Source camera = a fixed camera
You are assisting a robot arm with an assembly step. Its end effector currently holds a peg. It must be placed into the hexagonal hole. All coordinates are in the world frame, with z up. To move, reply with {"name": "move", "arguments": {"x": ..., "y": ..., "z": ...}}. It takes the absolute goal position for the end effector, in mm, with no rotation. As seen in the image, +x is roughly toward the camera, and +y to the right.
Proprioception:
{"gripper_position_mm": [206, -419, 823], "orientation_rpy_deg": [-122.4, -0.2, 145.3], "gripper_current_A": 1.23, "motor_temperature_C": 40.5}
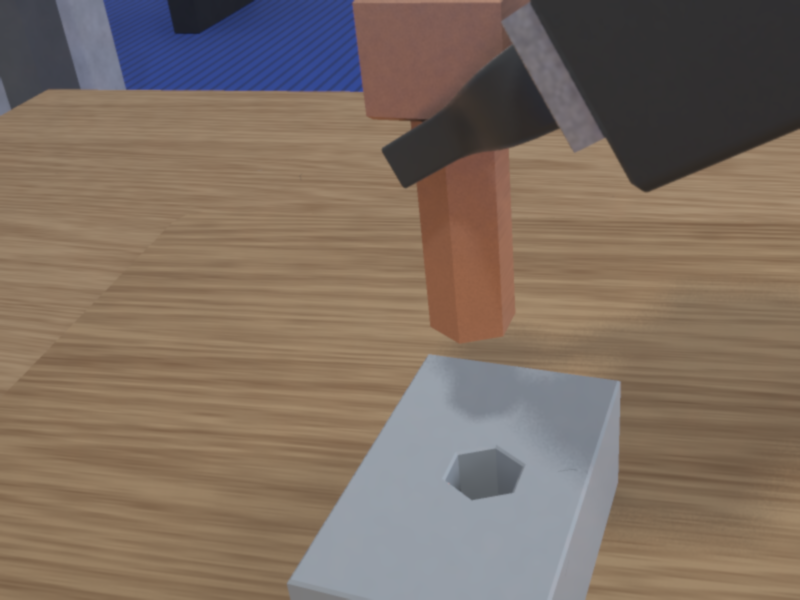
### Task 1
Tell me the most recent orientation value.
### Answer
[-122.4, -0.2, 145.3]
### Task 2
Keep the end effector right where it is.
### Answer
{"name": "move", "arguments": {"x": 206, "y": -419, "z": 823}}
